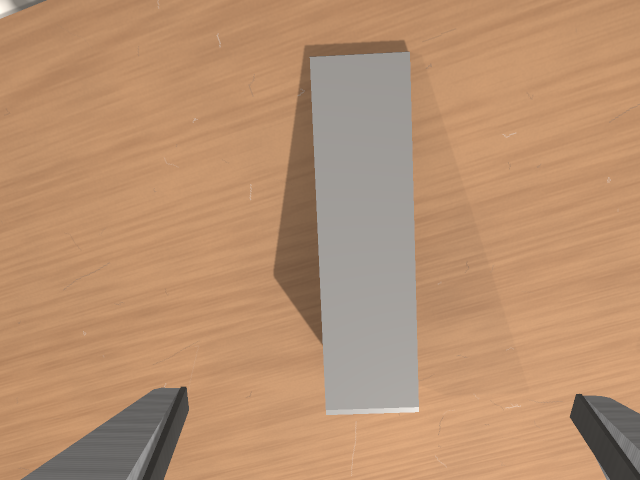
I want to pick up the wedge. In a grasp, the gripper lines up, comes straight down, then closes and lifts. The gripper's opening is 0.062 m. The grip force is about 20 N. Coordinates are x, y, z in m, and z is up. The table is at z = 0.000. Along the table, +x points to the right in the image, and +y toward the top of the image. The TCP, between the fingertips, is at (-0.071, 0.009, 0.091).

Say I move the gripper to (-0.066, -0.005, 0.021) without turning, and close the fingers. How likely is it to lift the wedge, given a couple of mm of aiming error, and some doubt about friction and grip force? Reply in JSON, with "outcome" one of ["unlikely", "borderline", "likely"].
{"outcome": "borderline"}
